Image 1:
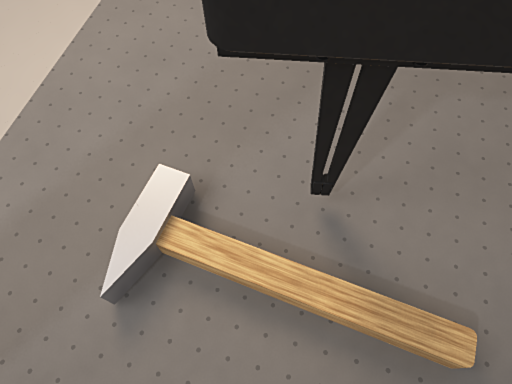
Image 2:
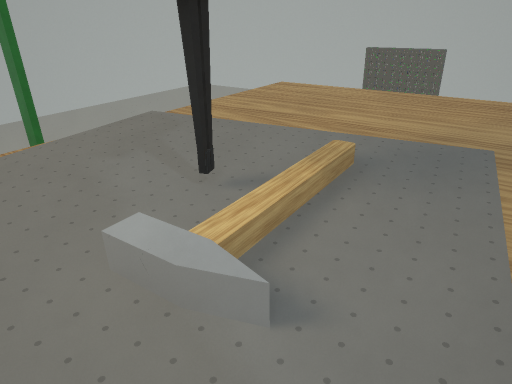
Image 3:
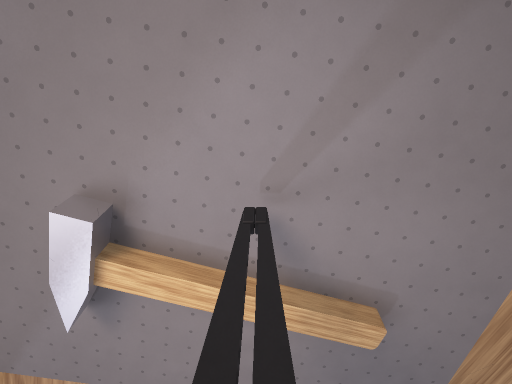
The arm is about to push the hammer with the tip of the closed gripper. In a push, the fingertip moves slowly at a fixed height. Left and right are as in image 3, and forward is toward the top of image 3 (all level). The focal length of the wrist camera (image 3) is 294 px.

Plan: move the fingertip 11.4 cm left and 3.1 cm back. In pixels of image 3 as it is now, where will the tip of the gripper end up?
(70, 255)

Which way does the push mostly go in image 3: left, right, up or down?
left

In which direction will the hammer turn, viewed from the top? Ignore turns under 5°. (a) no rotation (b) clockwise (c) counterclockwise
c
